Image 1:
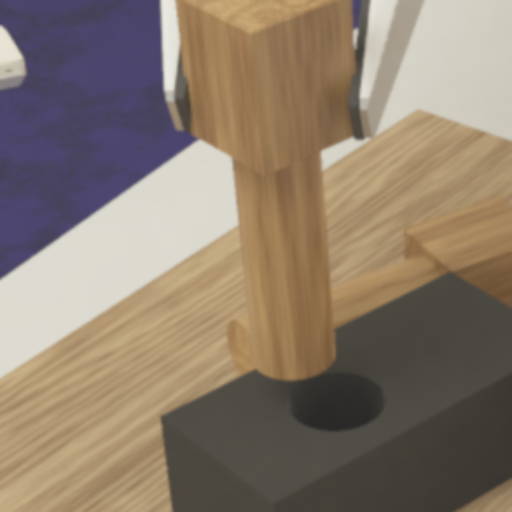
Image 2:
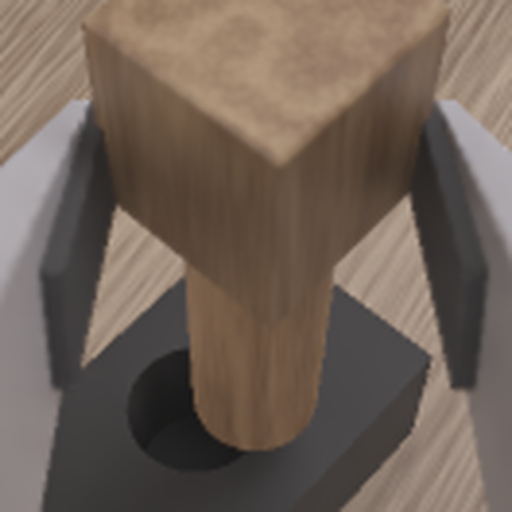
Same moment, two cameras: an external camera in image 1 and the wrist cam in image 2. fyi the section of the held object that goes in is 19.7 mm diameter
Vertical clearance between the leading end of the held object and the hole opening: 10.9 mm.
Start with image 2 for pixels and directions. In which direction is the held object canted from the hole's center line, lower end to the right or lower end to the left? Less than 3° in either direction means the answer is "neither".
neither
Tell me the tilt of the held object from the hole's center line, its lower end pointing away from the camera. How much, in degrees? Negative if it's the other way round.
1
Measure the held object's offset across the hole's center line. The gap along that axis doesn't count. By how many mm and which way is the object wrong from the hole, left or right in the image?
10 mm right
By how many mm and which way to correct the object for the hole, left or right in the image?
10 mm left
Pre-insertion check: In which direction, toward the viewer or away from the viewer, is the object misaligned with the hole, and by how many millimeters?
Toward the viewer, 3 mm
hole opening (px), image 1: x=336, y=401
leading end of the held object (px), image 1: x=294, y=355
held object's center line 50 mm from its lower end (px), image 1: x=277, y=168
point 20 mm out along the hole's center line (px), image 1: x=333, y=332
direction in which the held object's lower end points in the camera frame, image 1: [0.04, 0.79, 0.61]
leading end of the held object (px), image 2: x=255, y=394
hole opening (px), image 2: x=196, y=408
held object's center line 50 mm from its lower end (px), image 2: x=260, y=230
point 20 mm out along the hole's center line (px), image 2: x=189, y=355
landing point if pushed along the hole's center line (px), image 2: x=255, y=421
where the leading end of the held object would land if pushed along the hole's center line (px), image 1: x=296, y=393
